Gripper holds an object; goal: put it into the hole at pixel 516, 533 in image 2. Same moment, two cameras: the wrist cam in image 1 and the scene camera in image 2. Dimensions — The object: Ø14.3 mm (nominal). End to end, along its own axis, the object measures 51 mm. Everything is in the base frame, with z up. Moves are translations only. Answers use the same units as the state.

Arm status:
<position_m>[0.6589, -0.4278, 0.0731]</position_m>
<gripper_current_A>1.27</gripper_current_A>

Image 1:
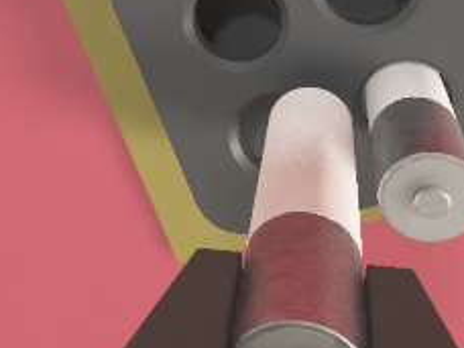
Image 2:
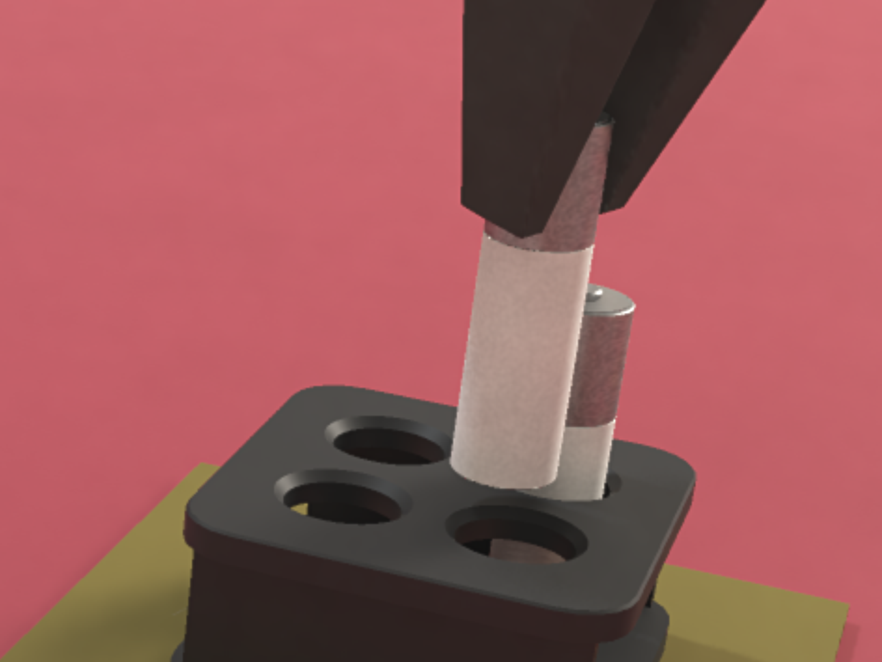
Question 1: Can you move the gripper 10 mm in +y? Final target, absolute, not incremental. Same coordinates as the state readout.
[0.6589, -0.4178, 0.0731]
